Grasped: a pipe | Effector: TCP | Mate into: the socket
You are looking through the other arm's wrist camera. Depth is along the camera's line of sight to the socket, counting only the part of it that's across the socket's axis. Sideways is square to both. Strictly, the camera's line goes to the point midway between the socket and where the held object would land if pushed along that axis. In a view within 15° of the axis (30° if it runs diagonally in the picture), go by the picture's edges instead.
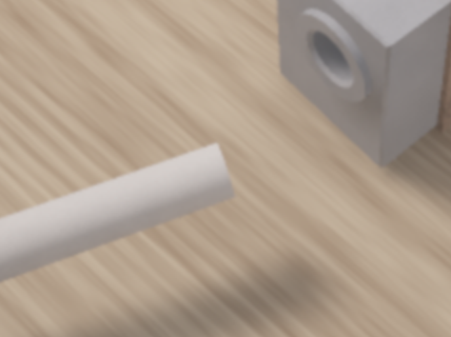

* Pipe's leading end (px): (225, 170)
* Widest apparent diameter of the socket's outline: 61 px
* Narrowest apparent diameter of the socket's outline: 23 px
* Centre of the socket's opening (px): (329, 58)
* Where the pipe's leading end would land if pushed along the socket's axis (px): (345, 81)
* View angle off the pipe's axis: 87°
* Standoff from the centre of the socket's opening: 0.041 m
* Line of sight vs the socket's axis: 68°
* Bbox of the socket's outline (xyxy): [309, 33, 349, 83]

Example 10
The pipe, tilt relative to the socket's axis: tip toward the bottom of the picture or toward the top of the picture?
Down

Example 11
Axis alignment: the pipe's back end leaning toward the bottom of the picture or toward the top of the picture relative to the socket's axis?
Up
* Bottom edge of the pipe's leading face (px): (234, 197)

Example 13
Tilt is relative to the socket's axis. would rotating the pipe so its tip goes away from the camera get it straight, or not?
yes

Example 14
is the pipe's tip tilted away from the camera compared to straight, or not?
no
